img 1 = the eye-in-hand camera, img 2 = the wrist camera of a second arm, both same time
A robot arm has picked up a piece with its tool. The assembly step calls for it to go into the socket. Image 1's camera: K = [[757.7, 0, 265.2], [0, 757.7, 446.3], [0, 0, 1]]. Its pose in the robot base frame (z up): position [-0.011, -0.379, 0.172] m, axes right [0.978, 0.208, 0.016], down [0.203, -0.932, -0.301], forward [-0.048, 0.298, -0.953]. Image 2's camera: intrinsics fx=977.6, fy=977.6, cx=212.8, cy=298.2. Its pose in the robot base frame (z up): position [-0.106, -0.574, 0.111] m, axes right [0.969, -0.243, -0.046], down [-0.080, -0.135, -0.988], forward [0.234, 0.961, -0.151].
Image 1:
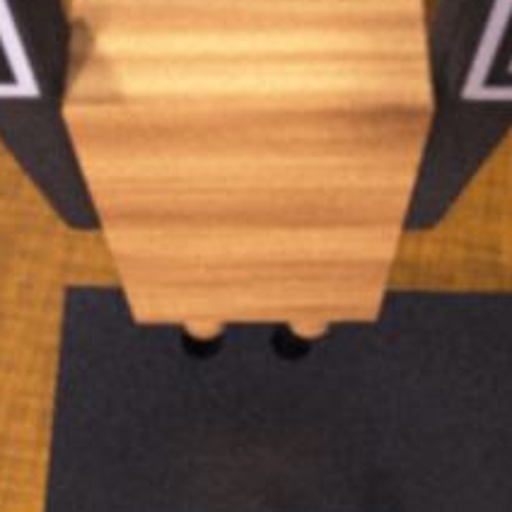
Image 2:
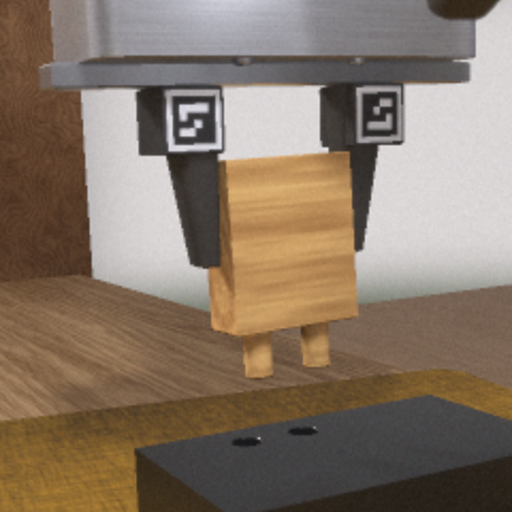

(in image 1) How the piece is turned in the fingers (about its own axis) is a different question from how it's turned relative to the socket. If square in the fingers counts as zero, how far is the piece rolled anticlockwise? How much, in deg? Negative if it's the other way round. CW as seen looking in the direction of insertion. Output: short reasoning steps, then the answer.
Across its bottom, its midline runs from (184, 320) to (329, 318)
Square in the fingers, that would run from (184, 320) to (329, 318)
So it's rolled about 0°
So: 0
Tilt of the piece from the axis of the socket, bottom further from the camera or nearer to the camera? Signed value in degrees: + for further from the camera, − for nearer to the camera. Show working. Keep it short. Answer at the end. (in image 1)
If it were straight, the piece would be seen about 27° from end-on
It's seen about 28° from end-on
Its upper end leans 28 - 27 = 1° further from the camera, so its bottom points nearer to the camera
So: -1
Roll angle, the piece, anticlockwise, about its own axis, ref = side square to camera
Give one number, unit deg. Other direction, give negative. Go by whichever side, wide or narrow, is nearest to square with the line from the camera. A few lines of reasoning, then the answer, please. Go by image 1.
Across its bottom, its midline runs from (184, 320) to (329, 318)
Square to the camera, that would run from (184, 321) to (329, 317)
So it's rolled about 1° clockwise
So: -1
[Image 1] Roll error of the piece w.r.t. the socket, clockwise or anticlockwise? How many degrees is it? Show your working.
Across its bottom, its midline runs from (184, 320) to (329, 318)
Matched to the socket, that would run from (184, 319) to (329, 319)
So it's rolled about 1° anticlockwise
So: Anticlockwise, 1°
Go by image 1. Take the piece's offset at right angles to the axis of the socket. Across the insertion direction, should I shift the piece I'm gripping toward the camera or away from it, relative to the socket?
I should shift it away from the camera.
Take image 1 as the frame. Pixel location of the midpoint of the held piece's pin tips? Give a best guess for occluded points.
(257, 319)
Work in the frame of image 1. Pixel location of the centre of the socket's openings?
(246, 340)
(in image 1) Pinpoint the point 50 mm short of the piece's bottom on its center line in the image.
(250, 117)
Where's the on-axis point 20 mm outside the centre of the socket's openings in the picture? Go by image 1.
(245, 293)
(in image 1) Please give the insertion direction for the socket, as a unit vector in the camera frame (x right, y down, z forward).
[-0.02, 0.30, 0.95]
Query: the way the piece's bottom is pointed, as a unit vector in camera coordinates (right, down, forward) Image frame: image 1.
[0.01, 0.32, 0.95]
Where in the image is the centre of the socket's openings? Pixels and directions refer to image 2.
(275, 436)
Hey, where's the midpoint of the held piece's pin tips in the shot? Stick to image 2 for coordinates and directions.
(288, 371)
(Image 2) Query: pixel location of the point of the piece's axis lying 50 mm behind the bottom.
(277, 193)
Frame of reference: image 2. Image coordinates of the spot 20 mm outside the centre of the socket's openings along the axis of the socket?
(272, 368)
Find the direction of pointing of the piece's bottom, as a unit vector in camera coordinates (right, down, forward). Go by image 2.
[0.07, 0.99, 0.14]
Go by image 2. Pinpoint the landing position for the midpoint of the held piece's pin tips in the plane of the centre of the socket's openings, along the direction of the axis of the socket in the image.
(290, 439)
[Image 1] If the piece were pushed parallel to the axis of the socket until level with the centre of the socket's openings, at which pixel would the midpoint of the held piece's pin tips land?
(256, 364)
